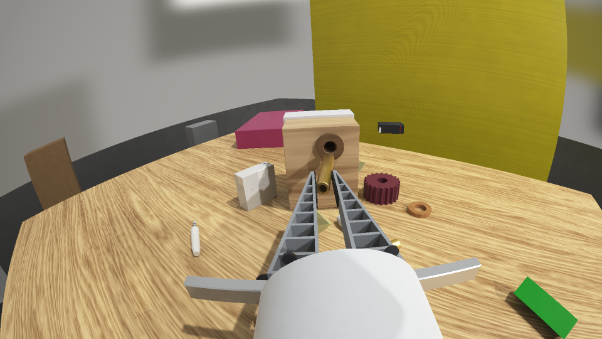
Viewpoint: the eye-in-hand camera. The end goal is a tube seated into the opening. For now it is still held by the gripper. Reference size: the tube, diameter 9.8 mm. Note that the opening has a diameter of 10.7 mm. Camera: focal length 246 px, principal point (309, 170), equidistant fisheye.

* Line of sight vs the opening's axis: 19°
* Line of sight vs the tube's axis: 22°
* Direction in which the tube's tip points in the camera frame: [0.14, -0.41, 0.90]
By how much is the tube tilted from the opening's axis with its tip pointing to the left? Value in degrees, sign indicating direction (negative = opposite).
-9
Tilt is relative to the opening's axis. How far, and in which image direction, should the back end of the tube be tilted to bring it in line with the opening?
9° to the right
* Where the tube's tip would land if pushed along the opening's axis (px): (327, 154)
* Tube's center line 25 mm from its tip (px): (326, 170)
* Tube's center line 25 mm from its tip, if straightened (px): (331, 170)
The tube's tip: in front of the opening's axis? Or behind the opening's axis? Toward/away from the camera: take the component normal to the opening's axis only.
Behind
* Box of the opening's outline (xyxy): [324, 141, 336, 153]
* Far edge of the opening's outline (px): (331, 153)
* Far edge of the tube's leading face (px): (329, 163)
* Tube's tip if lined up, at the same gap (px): (331, 150)
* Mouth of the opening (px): (330, 147)
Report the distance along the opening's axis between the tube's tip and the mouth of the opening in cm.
Can't tell exactly at this size: roughly 0.00 to 1.20 cm. A closer look would settle it.
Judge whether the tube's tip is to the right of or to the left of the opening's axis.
Left
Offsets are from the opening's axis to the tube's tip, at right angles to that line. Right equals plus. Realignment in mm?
3.5 mm
